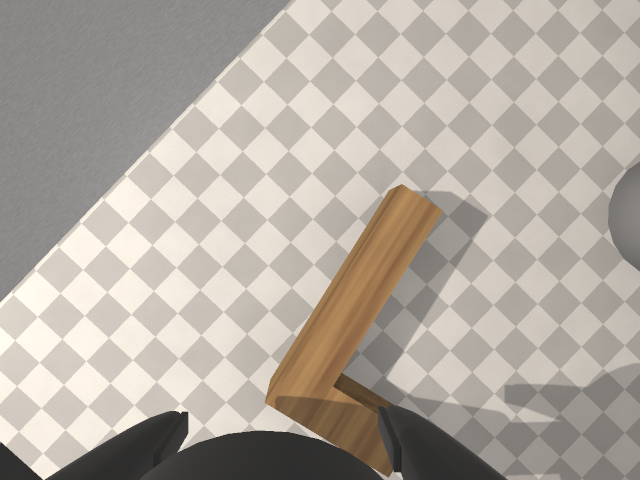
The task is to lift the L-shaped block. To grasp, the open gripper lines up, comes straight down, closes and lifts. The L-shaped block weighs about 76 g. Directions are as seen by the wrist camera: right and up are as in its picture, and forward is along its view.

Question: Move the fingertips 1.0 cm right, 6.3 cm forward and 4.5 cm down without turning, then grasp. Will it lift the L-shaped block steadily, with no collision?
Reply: No

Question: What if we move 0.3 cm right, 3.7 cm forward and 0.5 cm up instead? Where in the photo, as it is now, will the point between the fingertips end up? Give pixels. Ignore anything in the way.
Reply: [296, 375]

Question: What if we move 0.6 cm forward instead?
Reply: [285, 412]

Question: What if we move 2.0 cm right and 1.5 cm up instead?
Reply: [335, 379]

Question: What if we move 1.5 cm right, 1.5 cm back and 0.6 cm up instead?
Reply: [323, 419]
